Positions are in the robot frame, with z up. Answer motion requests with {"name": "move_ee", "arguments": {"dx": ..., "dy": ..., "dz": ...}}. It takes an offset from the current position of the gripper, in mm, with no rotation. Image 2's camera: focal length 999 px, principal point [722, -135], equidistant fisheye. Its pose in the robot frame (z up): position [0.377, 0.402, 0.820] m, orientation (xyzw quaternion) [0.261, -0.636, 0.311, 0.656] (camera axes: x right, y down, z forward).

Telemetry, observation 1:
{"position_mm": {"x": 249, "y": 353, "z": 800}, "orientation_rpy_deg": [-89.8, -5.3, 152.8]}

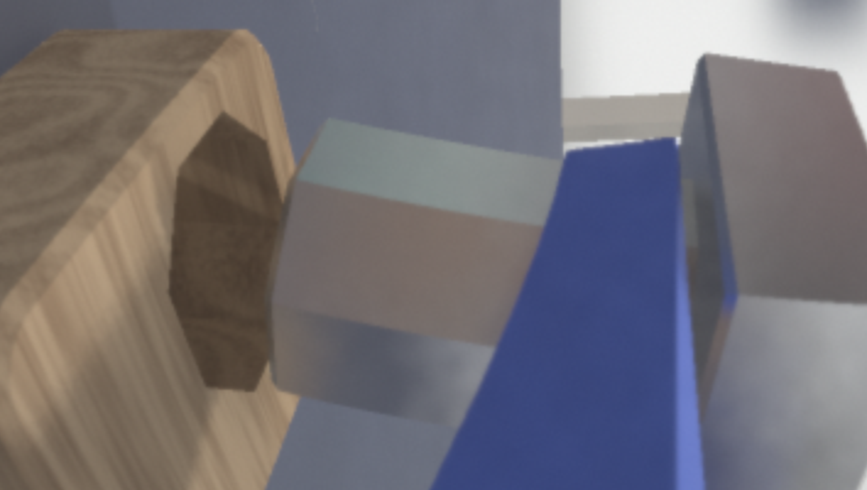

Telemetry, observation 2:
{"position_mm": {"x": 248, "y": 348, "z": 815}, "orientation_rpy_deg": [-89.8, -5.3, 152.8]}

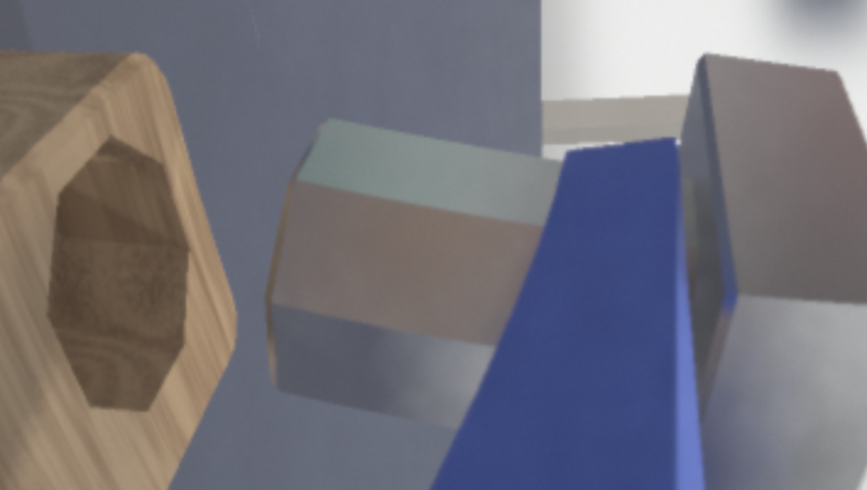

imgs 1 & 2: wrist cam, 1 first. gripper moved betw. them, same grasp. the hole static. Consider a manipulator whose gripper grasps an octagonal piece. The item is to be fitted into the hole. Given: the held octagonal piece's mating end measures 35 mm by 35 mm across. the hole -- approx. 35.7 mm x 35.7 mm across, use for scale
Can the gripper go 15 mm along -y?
{"name": "move_ee", "arguments": {"dx": 0, "dy": -15, "dz": 0}}
